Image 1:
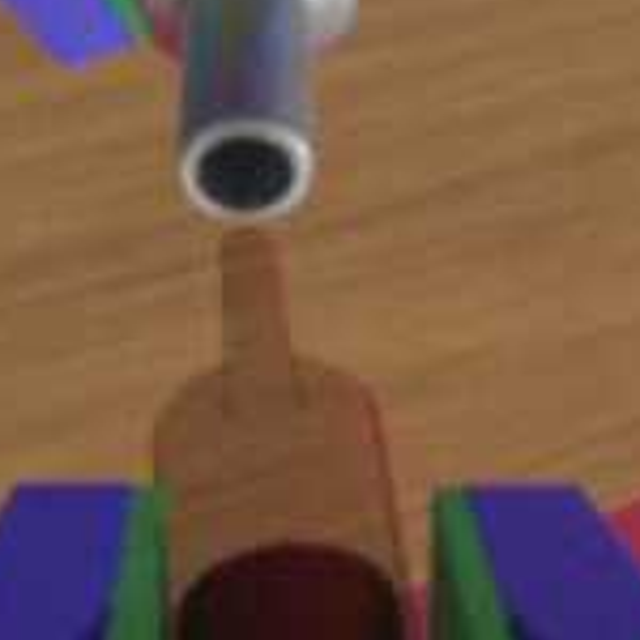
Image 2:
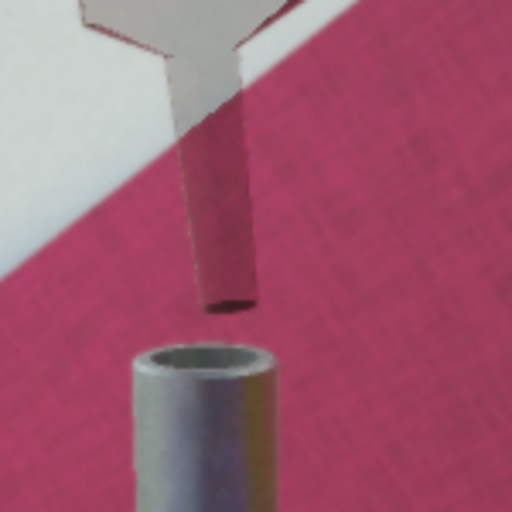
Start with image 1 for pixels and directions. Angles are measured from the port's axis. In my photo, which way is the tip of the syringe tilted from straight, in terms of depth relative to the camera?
Away from the camera
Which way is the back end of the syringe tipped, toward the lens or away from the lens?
Toward the lens
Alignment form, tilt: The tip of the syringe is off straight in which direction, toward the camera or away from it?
The tip is off straight by 5° away from the camera.
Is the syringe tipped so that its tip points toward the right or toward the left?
Its tip points toward the left.
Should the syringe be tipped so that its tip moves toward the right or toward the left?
Its tip should move toward the right.
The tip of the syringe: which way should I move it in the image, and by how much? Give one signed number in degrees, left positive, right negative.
-4°
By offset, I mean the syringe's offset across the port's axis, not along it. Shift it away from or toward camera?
Toward
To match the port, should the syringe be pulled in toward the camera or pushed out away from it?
Pulled in
